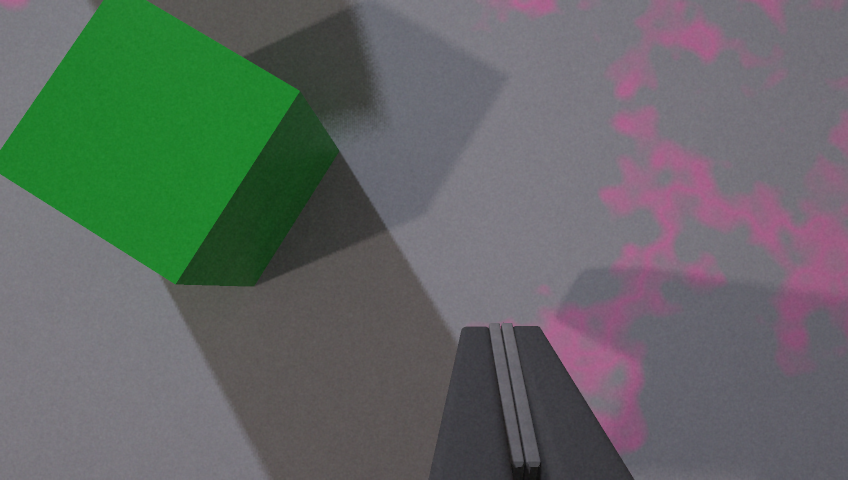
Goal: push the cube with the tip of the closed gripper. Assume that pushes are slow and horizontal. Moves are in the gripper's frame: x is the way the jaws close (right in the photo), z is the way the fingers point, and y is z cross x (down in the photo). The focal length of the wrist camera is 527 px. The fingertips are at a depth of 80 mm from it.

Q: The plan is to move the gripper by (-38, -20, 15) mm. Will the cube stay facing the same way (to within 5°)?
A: Yes
